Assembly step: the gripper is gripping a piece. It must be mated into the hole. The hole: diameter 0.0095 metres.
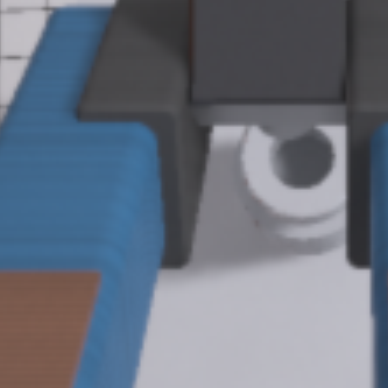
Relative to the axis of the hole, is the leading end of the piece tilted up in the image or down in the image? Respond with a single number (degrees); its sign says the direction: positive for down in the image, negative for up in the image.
0
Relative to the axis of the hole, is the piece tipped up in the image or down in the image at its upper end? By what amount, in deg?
0 degrees
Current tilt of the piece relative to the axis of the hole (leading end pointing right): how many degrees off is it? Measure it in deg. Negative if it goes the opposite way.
0
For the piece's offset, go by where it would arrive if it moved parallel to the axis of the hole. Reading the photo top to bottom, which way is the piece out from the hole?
Toward the bottom
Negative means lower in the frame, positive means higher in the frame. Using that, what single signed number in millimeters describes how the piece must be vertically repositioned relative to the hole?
+1.4 mm
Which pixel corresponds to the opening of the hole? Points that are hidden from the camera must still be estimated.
[301, 156]
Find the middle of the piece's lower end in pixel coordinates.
[285, 106]
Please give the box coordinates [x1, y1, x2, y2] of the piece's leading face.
[258, 79, 313, 133]
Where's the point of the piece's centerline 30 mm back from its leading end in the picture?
[269, 40]
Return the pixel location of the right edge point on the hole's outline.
[334, 156]
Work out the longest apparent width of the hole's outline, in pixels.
66 px
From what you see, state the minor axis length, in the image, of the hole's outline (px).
65 px
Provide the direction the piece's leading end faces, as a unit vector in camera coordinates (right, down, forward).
[0.00, 0.22, 0.97]
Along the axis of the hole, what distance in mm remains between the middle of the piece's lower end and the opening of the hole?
Can't tell exactly when looking along the axis: about 37 to 57 mm. A look from the side would settle it.
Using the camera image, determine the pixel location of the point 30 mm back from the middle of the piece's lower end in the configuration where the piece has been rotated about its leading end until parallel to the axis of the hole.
[269, 40]
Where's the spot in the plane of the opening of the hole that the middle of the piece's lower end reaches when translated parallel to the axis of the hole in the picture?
[300, 166]
